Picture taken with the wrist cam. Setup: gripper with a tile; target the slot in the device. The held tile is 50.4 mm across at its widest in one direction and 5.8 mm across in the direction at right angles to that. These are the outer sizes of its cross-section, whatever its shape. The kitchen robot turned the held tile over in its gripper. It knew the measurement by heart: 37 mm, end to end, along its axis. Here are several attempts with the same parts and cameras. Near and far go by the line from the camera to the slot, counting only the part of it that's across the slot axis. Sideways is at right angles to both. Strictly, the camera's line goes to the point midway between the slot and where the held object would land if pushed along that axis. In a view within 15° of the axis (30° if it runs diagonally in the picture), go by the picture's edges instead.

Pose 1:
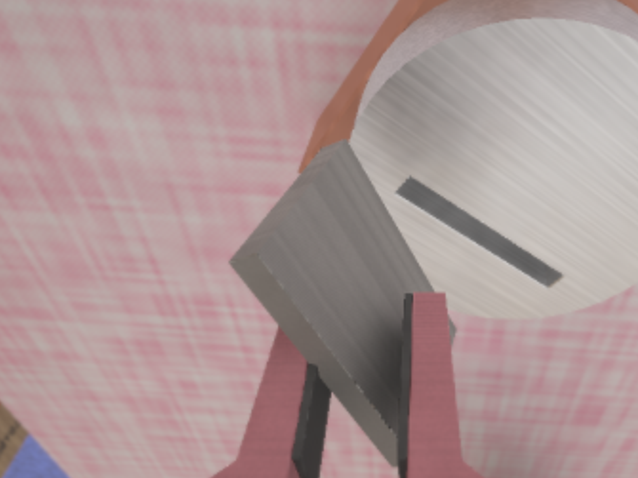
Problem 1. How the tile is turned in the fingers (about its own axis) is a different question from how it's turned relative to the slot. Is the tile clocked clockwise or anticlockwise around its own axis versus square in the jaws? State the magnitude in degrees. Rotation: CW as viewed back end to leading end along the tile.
Anticlockwise, 26°
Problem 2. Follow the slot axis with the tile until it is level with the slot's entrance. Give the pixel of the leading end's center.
[404, 189]
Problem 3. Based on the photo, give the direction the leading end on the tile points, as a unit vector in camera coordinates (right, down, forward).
[0.22, -0.63, 0.75]

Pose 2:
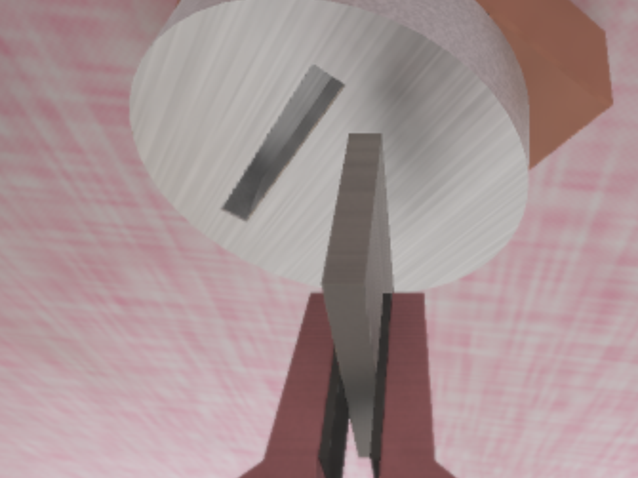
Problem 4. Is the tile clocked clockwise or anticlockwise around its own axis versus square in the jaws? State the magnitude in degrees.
0°
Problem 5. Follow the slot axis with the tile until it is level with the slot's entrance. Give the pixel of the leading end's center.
[385, 195]
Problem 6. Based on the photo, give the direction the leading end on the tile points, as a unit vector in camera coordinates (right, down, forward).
[0.00, -0.73, 0.68]

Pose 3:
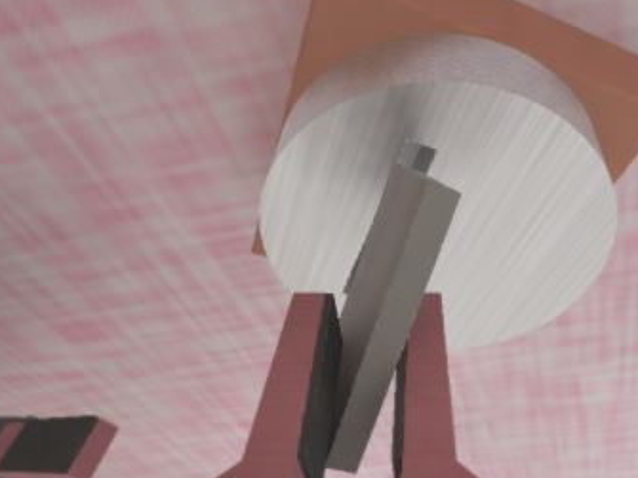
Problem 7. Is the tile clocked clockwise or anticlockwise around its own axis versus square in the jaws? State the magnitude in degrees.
Clockwise, 21°
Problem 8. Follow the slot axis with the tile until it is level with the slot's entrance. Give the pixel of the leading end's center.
[372, 232]
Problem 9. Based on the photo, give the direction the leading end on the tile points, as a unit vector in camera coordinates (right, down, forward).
[-0.20, -0.28, 0.94]

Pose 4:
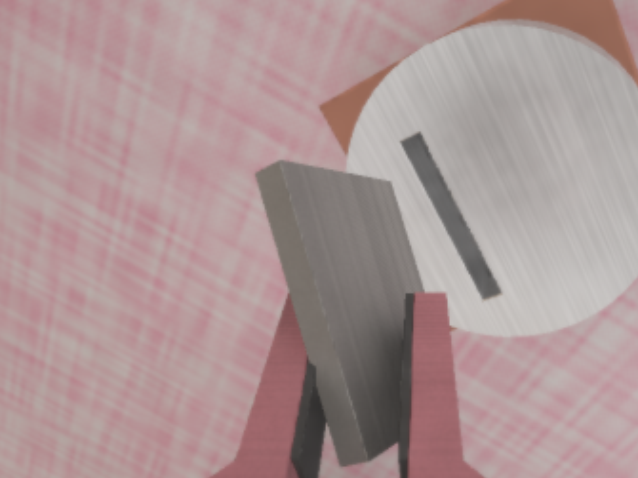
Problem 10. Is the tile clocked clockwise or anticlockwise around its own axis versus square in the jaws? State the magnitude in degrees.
Anticlockwise, 19°
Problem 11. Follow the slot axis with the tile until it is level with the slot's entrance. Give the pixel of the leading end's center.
[447, 228]
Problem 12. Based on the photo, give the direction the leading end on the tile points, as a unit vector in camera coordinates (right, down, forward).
[0.42, -0.07, 0.90]

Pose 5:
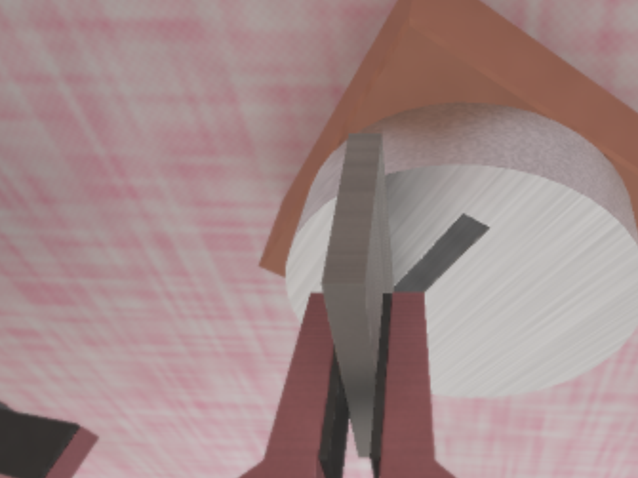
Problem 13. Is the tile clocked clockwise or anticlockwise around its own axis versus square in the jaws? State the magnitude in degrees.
0°
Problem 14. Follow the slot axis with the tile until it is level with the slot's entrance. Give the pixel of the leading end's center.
[377, 233]
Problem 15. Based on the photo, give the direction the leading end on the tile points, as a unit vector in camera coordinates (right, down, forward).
[0.00, -0.73, 0.68]

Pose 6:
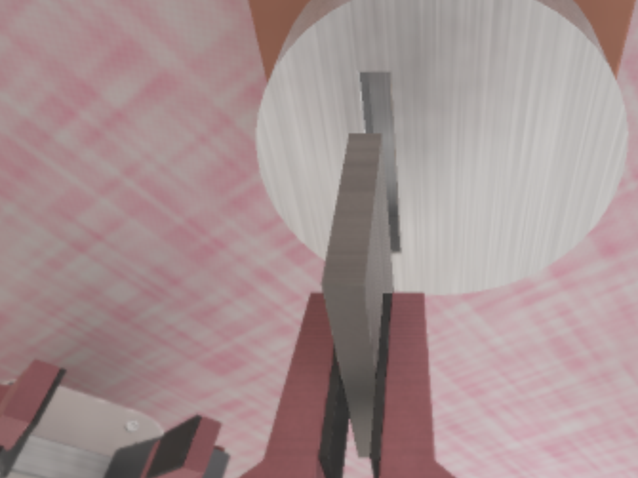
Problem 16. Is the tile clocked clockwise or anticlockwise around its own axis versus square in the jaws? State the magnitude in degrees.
0°
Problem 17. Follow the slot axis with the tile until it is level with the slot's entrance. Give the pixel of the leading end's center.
[382, 175]
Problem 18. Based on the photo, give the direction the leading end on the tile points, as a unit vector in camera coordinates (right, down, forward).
[0.00, -0.73, 0.68]

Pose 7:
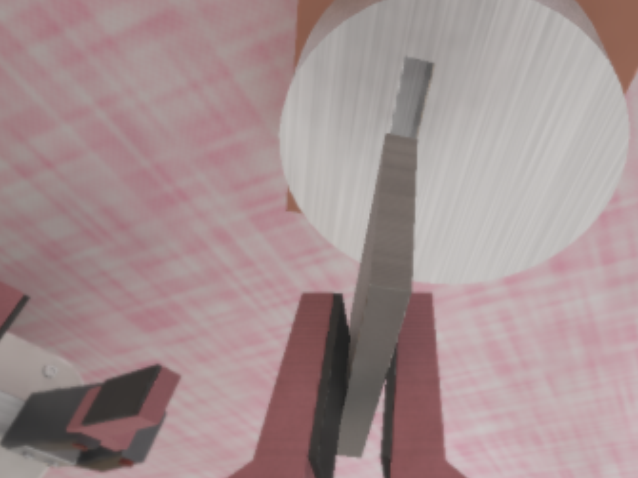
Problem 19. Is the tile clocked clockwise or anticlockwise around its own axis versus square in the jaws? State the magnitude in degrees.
Clockwise, 13°
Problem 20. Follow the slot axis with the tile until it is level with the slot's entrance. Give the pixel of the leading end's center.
[387, 156]
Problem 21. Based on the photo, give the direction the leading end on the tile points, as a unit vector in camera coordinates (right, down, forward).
[0.00, -0.73, 0.68]

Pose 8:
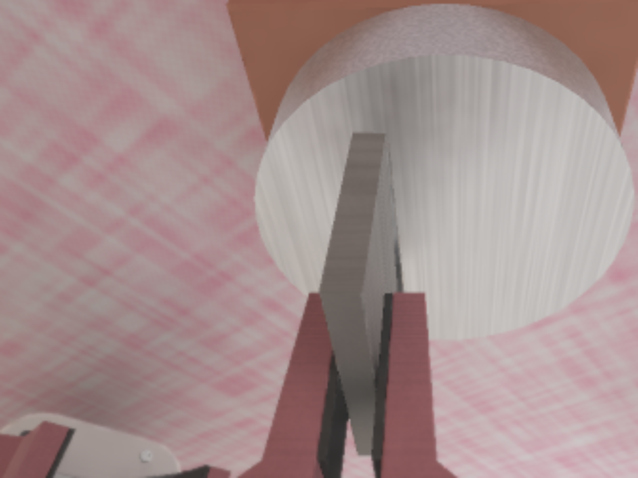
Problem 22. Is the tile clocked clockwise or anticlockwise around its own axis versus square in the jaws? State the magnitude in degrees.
0°
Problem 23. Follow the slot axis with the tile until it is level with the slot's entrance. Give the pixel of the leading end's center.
[382, 204]
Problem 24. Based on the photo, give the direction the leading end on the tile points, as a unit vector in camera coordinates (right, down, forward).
[0.03, -0.75, 0.66]
